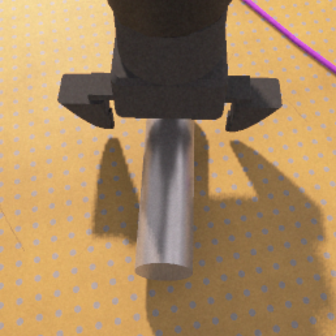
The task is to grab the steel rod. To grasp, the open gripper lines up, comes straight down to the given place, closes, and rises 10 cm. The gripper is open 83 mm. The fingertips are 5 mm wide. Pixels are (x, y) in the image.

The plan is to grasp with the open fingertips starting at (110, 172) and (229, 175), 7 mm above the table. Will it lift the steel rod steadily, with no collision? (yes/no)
yes
